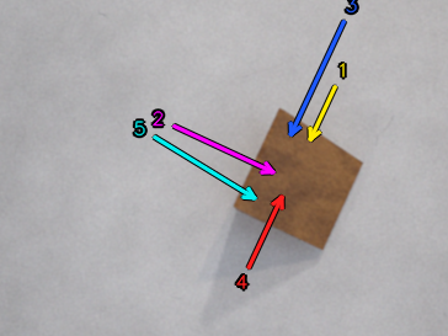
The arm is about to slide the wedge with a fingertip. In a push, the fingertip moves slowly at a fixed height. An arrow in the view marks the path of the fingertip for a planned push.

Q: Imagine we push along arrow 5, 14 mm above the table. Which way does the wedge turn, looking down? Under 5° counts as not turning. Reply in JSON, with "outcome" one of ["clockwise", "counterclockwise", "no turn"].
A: {"outcome": "counterclockwise"}

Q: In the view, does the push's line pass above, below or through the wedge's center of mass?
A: Below it

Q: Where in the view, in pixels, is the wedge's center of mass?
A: [289, 178]

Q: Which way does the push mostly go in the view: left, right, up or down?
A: right

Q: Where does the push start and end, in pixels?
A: From [154, 137] to [254, 197]
